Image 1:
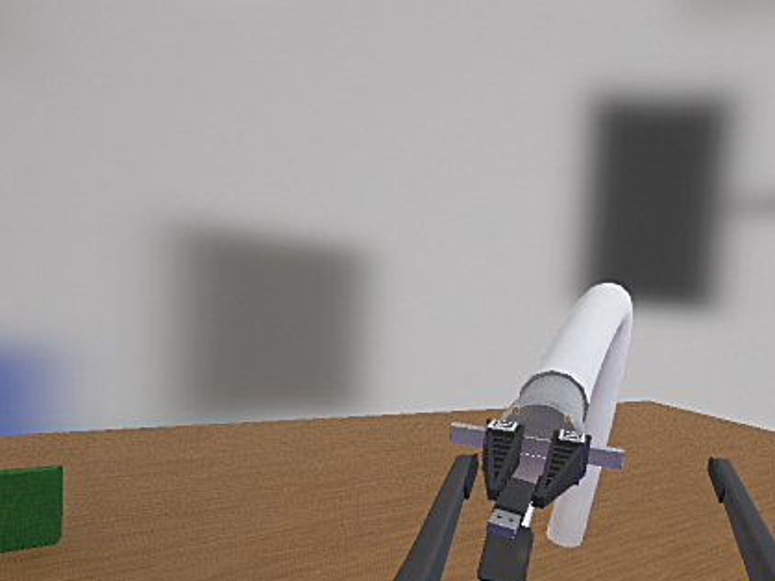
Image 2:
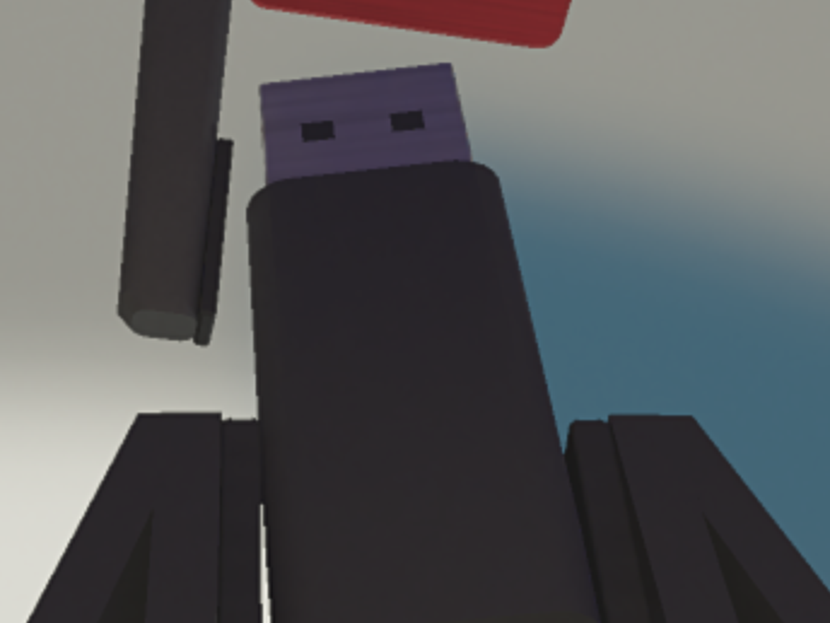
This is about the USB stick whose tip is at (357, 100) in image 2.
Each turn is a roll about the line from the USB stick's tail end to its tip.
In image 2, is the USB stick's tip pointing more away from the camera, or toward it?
Away
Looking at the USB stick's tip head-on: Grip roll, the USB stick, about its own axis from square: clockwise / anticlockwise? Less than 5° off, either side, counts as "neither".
Clockwise
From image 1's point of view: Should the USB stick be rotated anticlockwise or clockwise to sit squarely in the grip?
Anticlockwise
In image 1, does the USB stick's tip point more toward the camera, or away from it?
Toward
